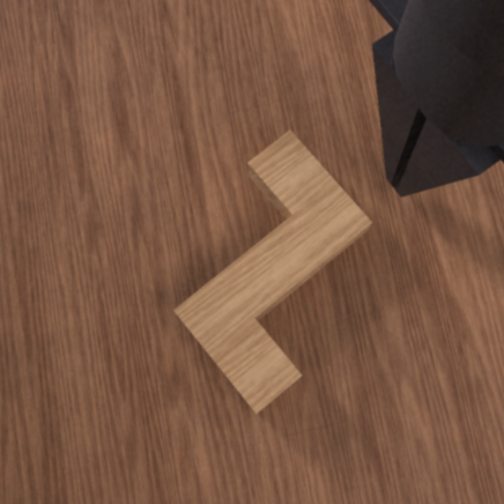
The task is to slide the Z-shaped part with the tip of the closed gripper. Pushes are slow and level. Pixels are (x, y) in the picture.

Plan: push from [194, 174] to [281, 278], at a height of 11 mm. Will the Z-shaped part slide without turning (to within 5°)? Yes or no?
Yes
